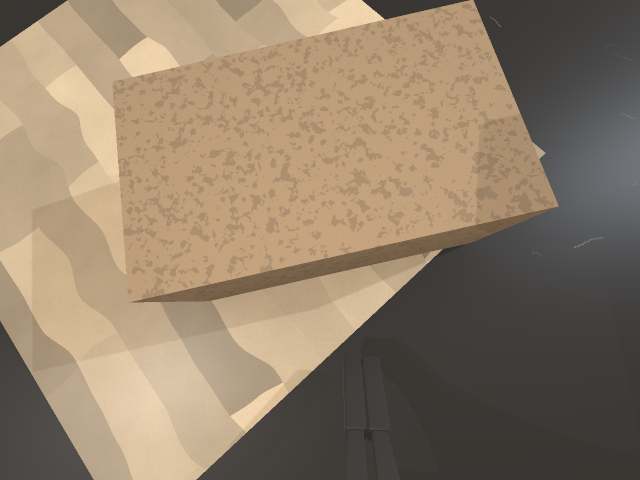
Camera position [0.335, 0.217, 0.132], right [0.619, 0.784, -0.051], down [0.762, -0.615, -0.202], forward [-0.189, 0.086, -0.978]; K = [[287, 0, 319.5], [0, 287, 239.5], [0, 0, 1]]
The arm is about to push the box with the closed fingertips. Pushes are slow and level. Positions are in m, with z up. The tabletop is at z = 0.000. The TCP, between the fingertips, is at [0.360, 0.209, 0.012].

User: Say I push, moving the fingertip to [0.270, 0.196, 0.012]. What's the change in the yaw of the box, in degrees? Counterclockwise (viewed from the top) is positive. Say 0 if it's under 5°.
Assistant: -30
